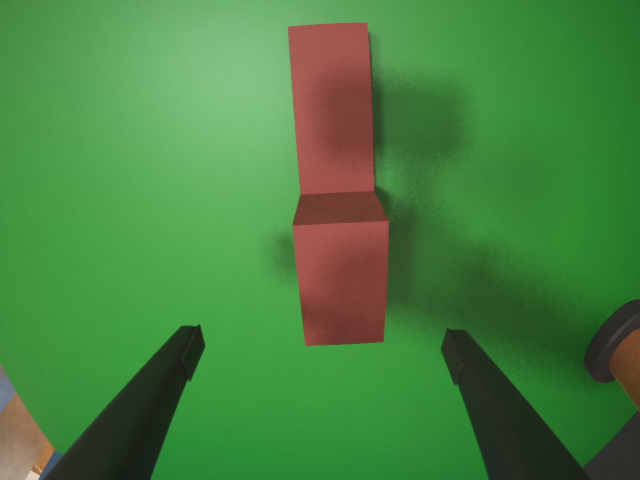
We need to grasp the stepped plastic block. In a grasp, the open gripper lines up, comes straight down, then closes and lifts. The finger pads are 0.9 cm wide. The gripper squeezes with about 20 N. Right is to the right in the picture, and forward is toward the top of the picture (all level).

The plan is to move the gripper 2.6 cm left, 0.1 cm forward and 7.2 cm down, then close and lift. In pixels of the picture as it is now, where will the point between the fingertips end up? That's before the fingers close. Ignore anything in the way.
(269, 238)

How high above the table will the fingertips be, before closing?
2.4 cm

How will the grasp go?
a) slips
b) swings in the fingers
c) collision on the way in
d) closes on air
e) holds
c

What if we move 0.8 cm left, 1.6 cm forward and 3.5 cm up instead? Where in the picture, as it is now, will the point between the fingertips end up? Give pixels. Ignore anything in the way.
(279, 402)

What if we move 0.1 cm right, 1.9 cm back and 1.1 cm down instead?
(327, 360)

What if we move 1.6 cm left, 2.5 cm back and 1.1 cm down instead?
(277, 370)

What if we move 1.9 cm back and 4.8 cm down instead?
(324, 302)
